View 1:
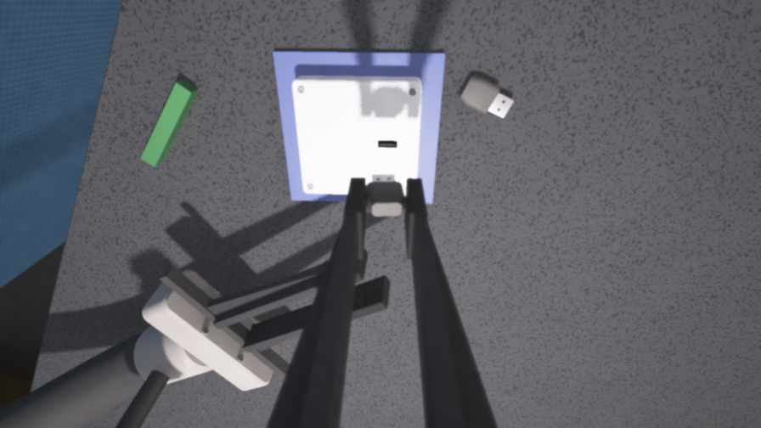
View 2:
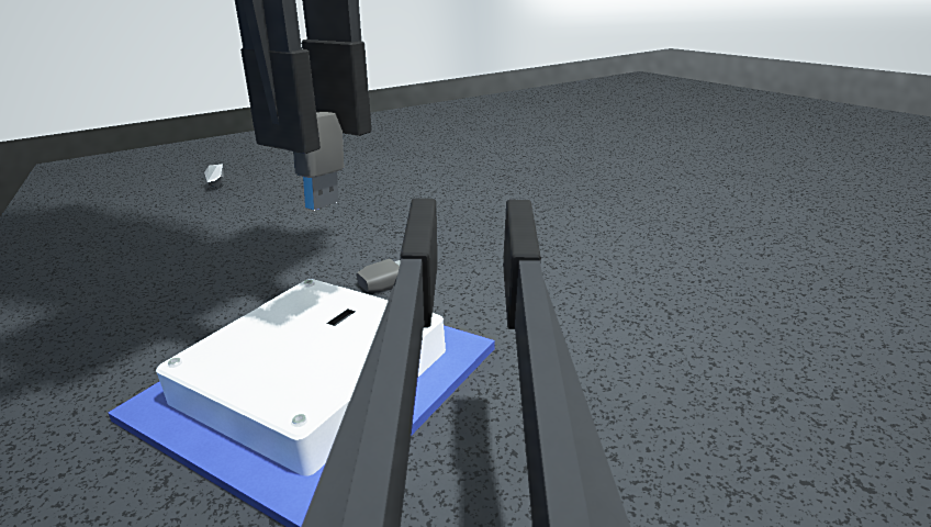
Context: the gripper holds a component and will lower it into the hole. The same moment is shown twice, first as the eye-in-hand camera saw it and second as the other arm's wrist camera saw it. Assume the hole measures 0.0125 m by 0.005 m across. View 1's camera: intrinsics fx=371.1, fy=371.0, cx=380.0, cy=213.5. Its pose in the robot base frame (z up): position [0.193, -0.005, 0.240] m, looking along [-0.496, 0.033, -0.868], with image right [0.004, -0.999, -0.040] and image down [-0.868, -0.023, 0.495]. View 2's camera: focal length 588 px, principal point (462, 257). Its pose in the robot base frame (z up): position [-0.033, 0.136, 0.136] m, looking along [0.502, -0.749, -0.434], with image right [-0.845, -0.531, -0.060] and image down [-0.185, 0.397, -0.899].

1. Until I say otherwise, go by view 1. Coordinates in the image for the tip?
(382, 177)
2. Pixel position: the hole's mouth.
(387, 144)
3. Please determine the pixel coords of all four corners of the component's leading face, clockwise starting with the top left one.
(370, 174), (394, 173), (394, 181), (371, 181)
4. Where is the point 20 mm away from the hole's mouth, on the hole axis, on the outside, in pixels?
(386, 155)
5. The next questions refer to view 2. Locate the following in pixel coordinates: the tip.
(322, 205)
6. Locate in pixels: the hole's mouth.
(341, 317)
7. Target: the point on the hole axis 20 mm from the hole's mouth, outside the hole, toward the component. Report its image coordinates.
(333, 271)
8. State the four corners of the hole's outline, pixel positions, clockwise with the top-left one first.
(325, 323), (347, 308), (357, 311), (334, 326)
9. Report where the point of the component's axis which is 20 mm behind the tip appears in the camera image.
(318, 148)
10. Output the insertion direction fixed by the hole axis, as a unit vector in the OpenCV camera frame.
[0.06, 0.90, 0.43]
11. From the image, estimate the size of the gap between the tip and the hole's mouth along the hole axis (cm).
4.71
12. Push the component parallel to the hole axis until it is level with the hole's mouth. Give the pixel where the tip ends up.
(342, 319)
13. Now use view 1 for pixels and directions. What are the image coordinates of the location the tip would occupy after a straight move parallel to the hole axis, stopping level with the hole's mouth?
(385, 146)
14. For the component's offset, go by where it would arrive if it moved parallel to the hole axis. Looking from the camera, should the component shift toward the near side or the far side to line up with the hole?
Near side
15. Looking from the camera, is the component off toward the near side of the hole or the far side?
Far side
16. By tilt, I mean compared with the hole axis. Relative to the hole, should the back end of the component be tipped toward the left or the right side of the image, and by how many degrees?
Toward the left side, 6 degrees
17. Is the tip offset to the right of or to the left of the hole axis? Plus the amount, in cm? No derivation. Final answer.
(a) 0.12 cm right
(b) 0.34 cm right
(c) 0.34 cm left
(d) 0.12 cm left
d
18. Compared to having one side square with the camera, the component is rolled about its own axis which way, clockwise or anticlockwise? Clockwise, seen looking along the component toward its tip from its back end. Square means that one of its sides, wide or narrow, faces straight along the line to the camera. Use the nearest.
Clockwise
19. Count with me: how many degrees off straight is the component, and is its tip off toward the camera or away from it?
2 degrees, toward the camera.
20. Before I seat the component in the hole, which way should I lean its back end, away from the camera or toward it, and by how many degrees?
Toward the camera, by 2 degrees.
